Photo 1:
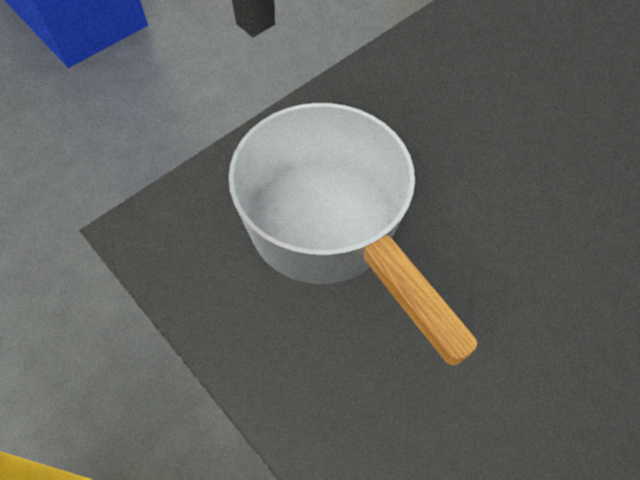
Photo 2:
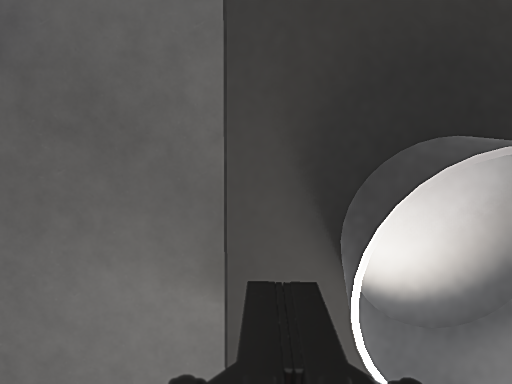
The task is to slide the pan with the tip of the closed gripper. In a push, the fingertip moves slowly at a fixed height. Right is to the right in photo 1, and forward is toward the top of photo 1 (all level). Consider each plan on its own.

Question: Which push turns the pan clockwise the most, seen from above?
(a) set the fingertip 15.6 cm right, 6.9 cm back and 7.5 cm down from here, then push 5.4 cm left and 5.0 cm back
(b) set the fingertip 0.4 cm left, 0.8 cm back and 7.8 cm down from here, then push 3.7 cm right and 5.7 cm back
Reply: (a)

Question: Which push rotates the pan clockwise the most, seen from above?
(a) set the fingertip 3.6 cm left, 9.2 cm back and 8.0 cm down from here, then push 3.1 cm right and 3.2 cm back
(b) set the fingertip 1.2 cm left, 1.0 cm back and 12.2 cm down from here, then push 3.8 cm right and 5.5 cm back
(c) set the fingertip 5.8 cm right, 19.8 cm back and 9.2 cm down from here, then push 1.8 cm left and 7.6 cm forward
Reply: (c)

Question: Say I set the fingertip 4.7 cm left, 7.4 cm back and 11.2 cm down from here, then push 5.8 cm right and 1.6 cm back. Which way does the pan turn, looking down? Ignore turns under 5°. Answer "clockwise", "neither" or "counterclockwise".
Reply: neither
